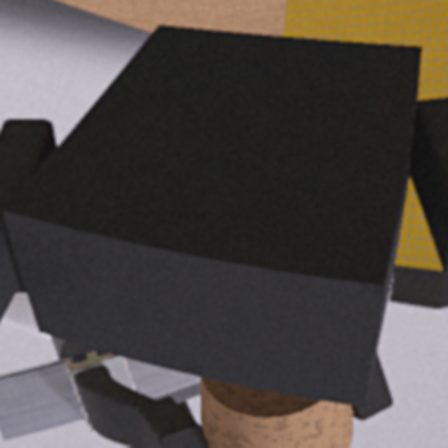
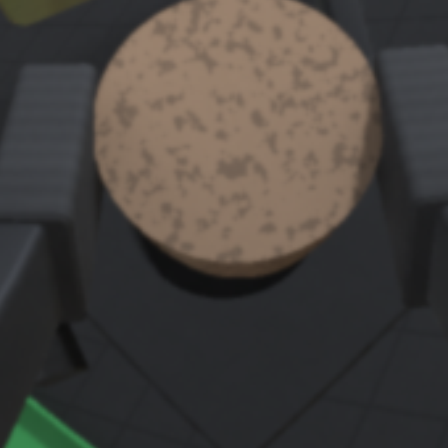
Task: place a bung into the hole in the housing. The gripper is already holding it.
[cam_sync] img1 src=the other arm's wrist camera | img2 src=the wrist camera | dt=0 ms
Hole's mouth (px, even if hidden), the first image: (259, 272)
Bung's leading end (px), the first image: (272, 363)
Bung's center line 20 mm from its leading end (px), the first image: (276, 420)
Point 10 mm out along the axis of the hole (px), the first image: (259, 309)
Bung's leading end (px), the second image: (239, 176)
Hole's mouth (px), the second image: (224, 203)
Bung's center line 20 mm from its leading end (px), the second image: (238, 132)
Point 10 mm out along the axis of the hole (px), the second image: (222, 193)
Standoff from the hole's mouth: 29 mm
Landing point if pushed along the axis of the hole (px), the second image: (243, 206)
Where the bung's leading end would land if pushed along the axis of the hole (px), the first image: (273, 264)
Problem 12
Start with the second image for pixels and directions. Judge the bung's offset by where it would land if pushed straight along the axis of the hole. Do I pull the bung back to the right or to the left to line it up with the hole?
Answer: left
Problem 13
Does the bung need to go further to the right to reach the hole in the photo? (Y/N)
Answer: N
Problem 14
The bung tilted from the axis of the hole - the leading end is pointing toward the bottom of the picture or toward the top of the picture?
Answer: Down
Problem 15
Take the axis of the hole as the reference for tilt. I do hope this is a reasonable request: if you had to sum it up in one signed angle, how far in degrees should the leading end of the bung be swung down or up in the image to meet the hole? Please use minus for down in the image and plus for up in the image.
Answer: +5°
